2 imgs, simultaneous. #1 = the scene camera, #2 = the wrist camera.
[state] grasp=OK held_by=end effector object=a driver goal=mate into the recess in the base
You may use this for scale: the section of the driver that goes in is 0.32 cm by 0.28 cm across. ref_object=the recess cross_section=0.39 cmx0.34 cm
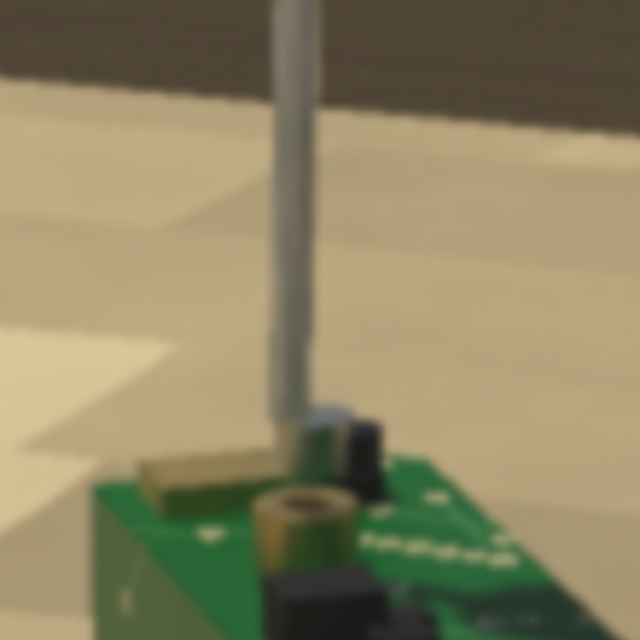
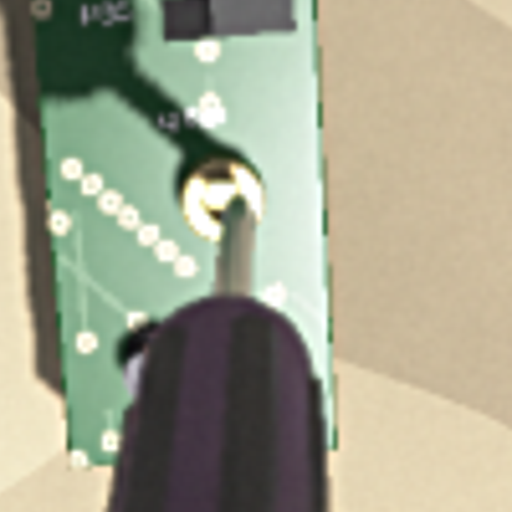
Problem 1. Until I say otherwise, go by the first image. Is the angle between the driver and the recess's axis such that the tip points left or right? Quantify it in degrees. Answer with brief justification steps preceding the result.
Tip at (289, 420)
20 mm back along its center line: (294, 143)
If it were straight, that would be at (284, 145)
The difference has a component of 10.1 px right
At about 14.25 px/mm, that's 10.1 / 14.25 = 0.7 mm
Its rear end leans asin(0.7 / 20) = 2° that way, so its tip points left
Final answer: left, 2 deg
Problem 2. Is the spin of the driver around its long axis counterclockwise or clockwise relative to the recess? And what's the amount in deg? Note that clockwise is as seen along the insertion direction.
Can't tell exactly from this view: probably between 23 deg clockwise and 12 deg counterclockwise. A closer look or another angle would help.
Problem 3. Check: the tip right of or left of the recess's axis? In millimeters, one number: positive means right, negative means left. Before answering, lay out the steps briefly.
Tip at (289, 420), recess at (305, 501)
Gap along the axis ≈ 6.2 mm
Pushed straight in, it lands at (290, 504)
Its miss has a component of 15.1 px left
Scale that way ≈ 14.1 px/mm
Offset = 15.1 / 14.1 = 1.1 mm
Final answer: -1.1
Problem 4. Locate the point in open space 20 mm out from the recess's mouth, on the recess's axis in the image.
(301, 228)
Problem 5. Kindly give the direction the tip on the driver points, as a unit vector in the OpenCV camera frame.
[-0.03, 0.98, 0.18]
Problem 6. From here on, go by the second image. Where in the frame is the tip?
(238, 209)
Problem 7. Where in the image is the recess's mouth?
(223, 202)
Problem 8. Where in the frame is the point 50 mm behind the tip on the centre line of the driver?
(228, 359)
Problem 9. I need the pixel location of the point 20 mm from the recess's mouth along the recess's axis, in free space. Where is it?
(228, 249)
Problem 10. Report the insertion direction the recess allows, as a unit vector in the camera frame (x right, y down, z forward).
[0.01, -0.37, 0.93]
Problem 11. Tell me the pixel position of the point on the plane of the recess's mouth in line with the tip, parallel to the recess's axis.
(237, 195)
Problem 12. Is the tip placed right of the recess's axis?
yes
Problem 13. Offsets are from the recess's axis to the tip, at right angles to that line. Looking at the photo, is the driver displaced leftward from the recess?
No
